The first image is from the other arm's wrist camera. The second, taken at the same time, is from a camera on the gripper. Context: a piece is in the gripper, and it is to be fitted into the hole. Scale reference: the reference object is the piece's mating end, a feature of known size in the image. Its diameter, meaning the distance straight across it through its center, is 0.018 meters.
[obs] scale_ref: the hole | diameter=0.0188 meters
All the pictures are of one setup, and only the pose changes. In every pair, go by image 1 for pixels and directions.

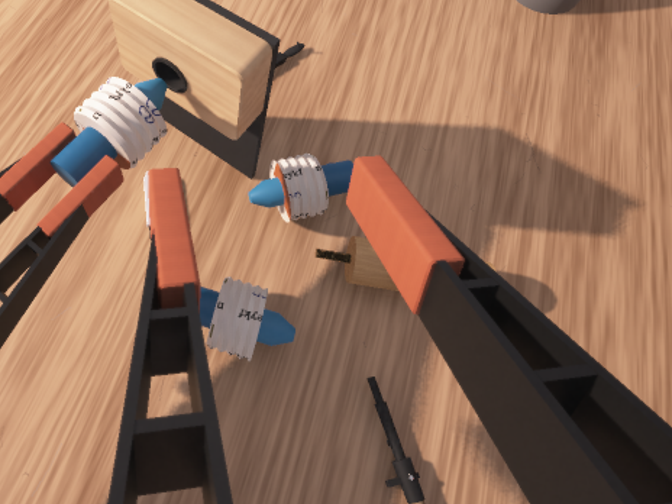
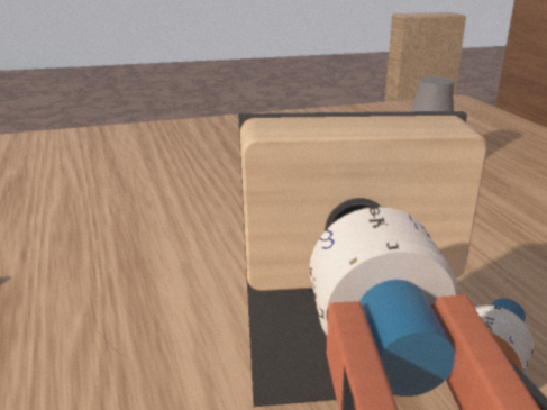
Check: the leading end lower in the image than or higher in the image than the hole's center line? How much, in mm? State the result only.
0.0 mm
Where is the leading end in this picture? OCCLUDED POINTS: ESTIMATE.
[161, 83]
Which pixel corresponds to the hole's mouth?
[168, 76]

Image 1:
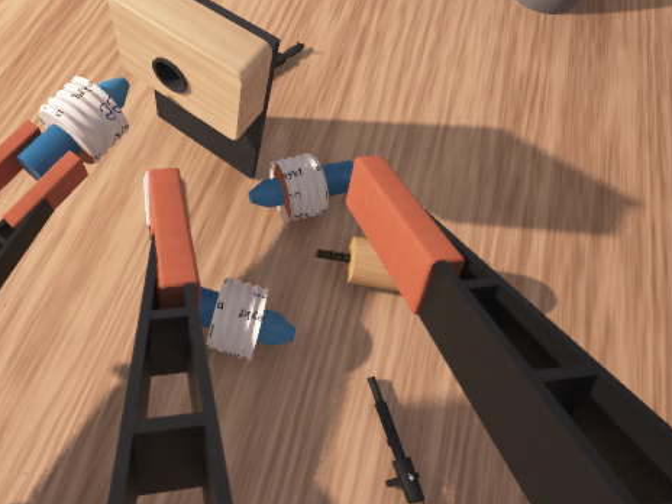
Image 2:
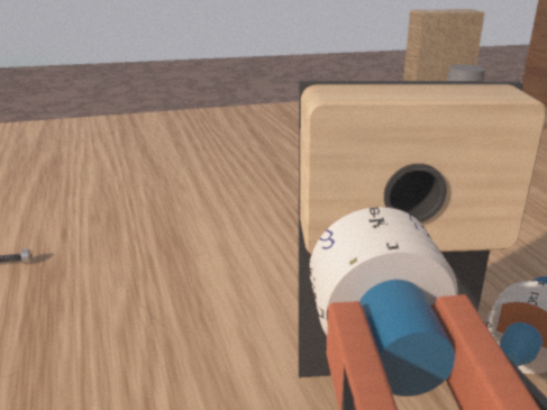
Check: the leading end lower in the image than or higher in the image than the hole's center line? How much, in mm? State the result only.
Higher, 14.1 mm
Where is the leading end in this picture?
[124, 81]
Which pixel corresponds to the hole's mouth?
[168, 76]

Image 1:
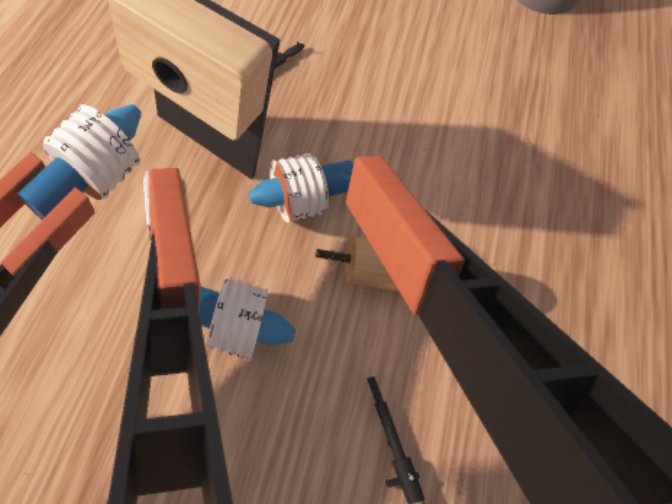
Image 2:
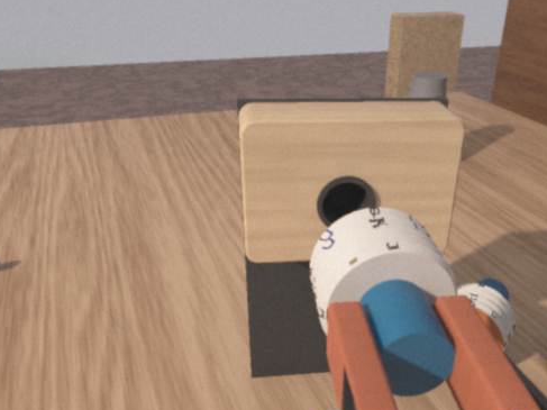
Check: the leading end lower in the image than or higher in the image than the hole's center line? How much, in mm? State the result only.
Lower, 0.4 mm
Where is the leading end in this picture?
[136, 109]
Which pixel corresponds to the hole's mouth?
[168, 76]

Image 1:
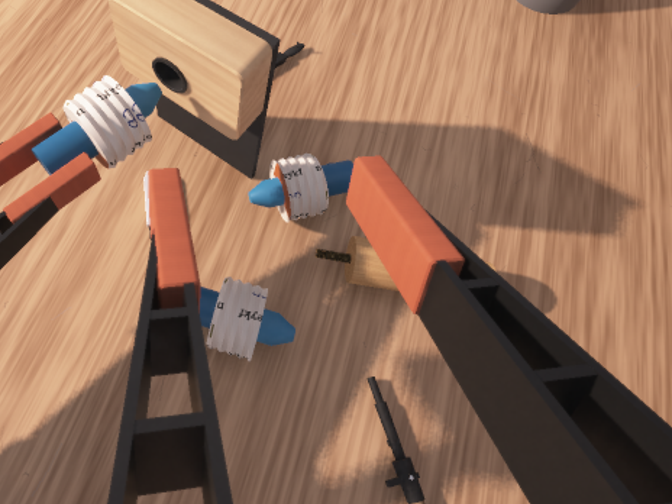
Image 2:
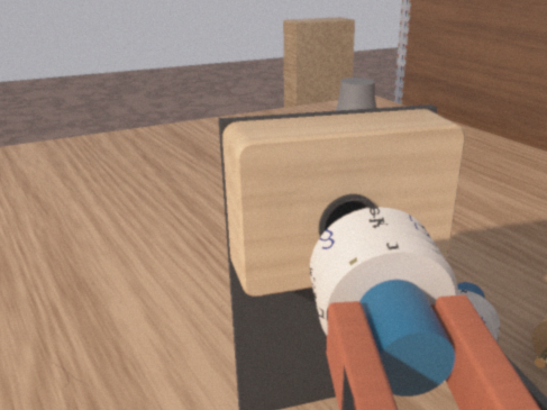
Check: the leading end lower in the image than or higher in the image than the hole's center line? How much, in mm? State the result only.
Lower, 0.4 mm
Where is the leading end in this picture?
[157, 88]
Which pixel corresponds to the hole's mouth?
[168, 76]

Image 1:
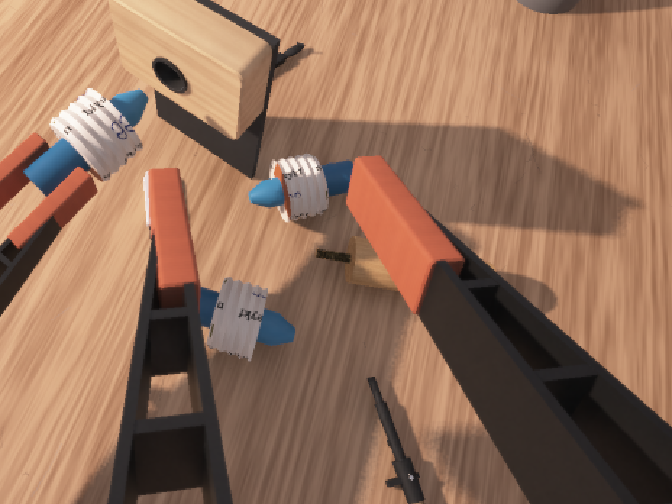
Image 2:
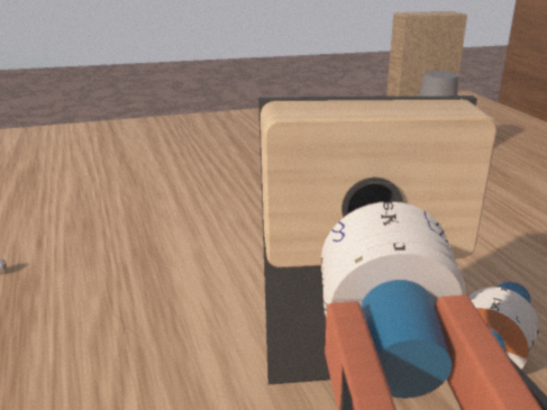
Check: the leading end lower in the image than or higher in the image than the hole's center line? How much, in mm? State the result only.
Higher, 2.4 mm
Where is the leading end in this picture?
[143, 94]
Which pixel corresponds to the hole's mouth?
[168, 76]
